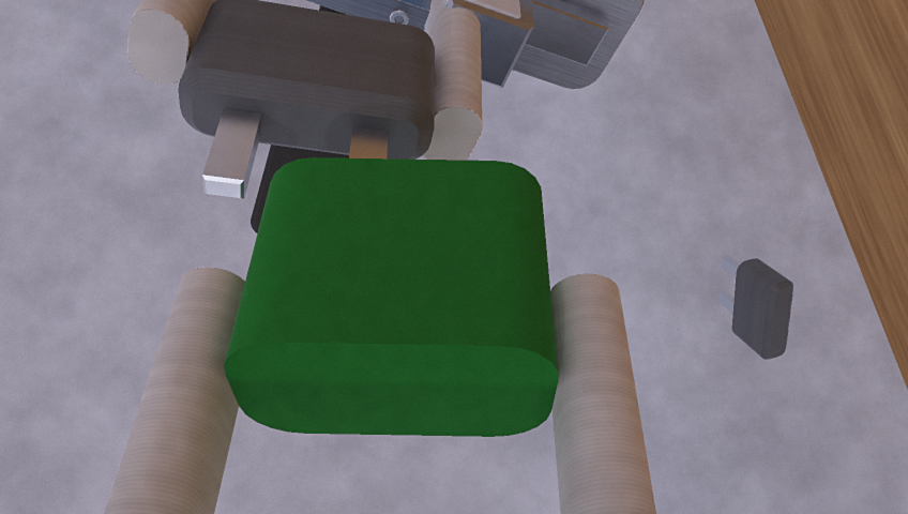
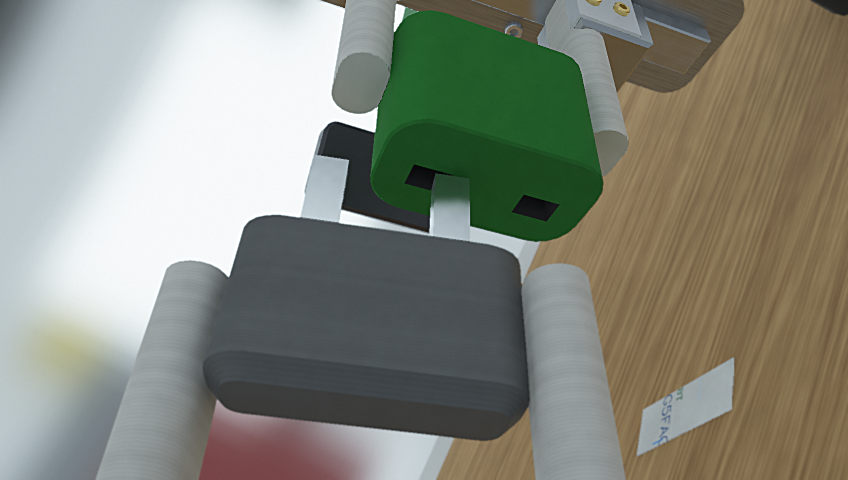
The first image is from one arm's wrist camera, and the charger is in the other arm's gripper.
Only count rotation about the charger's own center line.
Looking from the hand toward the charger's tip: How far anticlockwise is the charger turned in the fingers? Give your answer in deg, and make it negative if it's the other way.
-9.6

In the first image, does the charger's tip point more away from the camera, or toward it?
Toward
